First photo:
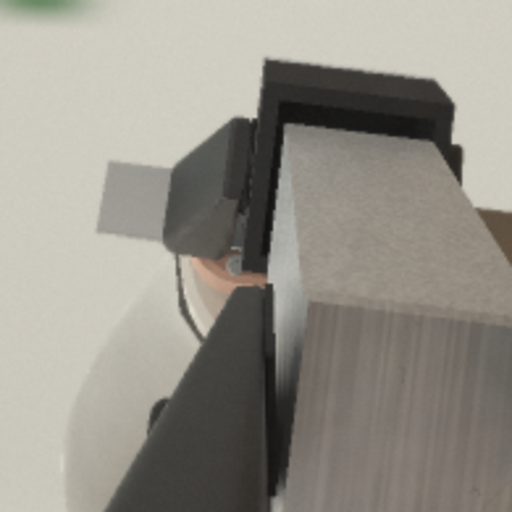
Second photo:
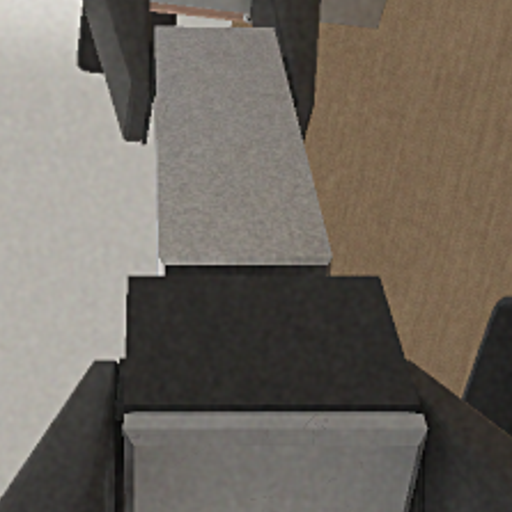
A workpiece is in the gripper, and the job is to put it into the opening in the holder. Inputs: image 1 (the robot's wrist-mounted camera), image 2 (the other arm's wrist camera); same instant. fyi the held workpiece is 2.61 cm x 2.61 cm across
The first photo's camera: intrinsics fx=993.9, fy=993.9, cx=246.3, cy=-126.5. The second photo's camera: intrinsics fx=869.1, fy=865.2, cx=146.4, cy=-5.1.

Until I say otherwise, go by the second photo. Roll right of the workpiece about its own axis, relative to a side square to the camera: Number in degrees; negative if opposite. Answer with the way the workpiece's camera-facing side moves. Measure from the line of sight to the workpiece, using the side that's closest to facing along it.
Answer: 8
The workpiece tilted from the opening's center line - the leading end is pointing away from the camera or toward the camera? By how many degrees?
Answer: 0°
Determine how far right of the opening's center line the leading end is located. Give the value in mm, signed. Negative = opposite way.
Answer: 0
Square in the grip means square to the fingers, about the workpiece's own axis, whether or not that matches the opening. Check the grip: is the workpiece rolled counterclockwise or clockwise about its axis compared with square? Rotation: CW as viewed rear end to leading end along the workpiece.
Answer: clockwise
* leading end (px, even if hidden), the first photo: (349, 204)
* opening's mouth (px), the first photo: (348, 188)
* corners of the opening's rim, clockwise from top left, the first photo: (279, 100), (436, 120), (416, 276), (260, 256)
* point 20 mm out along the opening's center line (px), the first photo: (358, 227)
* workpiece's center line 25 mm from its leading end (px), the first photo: (364, 259)
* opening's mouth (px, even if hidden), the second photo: (246, 360)
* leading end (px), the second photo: (241, 322)
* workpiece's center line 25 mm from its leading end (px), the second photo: (228, 212)
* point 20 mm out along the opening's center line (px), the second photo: (234, 262)
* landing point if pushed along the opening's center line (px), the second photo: (245, 357)
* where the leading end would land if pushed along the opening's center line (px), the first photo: (346, 192)
